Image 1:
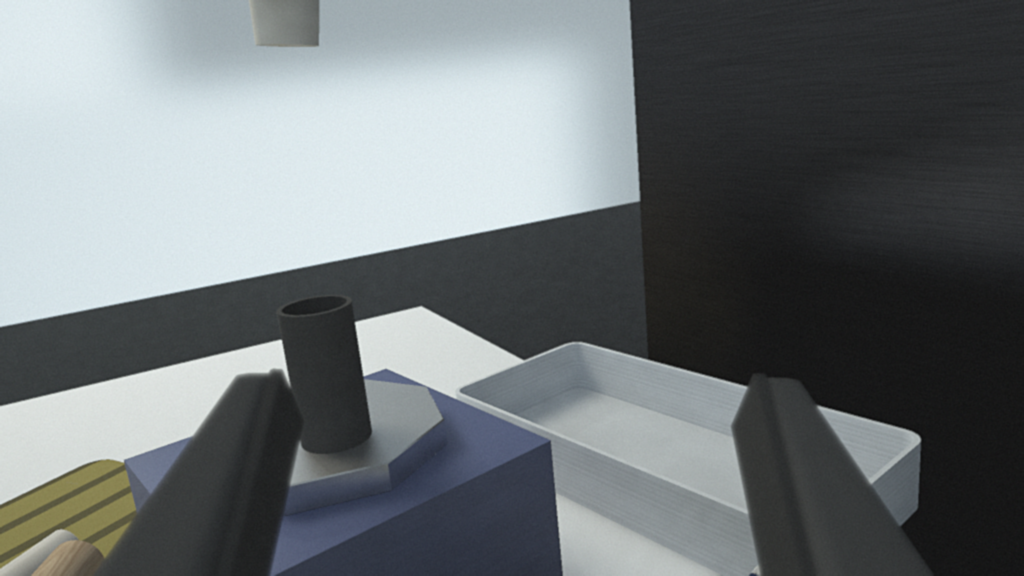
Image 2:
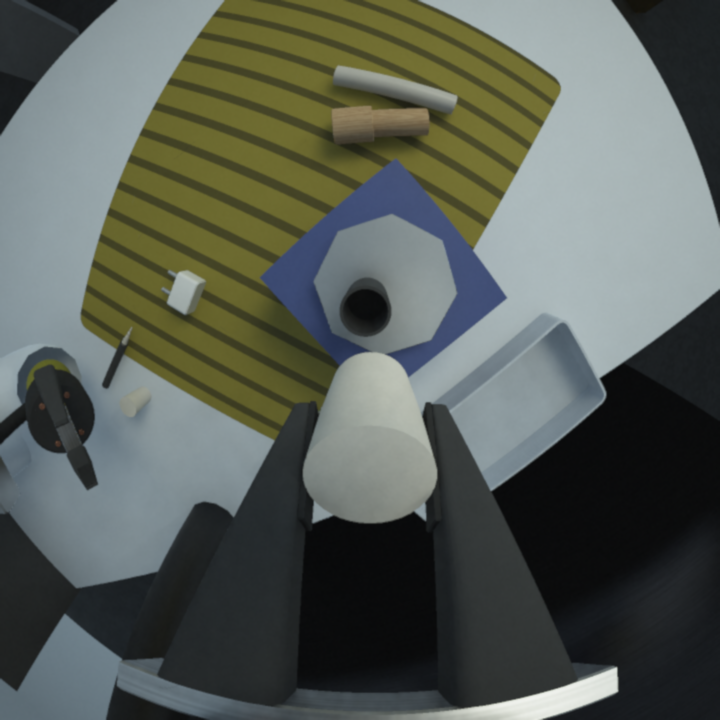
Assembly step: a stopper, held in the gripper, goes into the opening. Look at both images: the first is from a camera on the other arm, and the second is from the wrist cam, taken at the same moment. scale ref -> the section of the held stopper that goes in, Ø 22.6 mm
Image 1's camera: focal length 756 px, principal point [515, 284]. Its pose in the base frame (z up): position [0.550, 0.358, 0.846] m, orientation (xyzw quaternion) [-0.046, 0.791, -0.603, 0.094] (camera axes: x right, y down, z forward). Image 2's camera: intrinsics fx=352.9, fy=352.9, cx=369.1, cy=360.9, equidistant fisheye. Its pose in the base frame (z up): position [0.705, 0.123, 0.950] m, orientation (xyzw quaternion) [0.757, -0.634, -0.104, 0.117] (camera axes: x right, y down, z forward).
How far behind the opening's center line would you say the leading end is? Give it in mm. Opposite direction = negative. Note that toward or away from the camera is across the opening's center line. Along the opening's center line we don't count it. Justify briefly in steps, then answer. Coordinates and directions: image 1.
Leading end at [287, 45], opening at [314, 305]
Gap along the axis ≈ 87.8 mm
Pushed straight in, it lands at [329, 301]
Its miss has a component of 1.2 px away from the viewer
Scale that way ≈ 0.7 px/mm
Offset = 1.2 / 0.7 = 1.7 mm
So: 1.7
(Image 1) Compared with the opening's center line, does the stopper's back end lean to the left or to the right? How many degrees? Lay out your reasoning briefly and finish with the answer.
Leading end at [287, 45]
10 mm back along its center line: [285, 13]
If it were straight, that would be at [282, 13]
The difference has a component of 3.1 px to the right
At about 3.19 px/mm, that's 3.1 / 3.19 = 1.0 mm
Its back end leans asin(1.0 / 10) = 6° that way, so its leading end points to the left
So: right, 6°
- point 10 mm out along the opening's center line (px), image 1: [309, 278]
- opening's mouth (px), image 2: [365, 311]
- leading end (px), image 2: [370, 387]
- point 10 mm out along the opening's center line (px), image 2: [365, 315]
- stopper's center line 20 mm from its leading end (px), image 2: [370, 431]
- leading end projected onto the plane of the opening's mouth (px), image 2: [371, 320]
